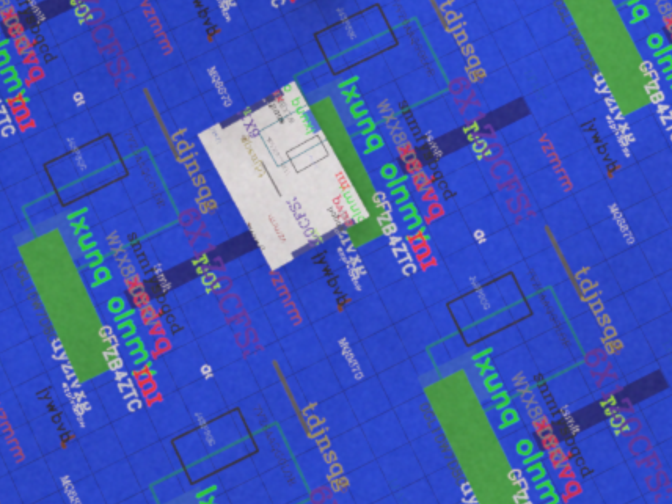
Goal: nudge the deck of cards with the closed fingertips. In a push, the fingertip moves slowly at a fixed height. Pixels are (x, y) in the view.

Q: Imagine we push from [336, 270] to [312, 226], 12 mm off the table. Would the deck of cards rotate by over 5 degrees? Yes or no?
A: No
